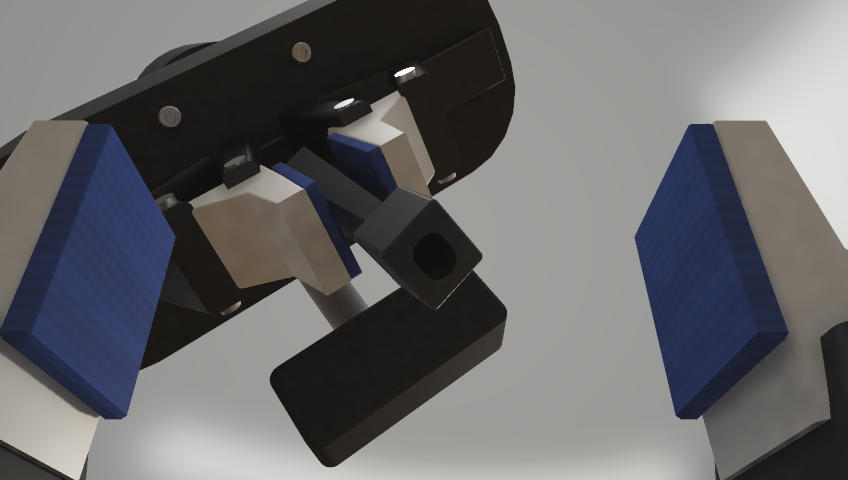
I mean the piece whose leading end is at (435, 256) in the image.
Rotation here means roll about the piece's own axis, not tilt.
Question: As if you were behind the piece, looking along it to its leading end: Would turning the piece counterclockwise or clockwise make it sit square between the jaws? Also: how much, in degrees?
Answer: 17° counterclockwise
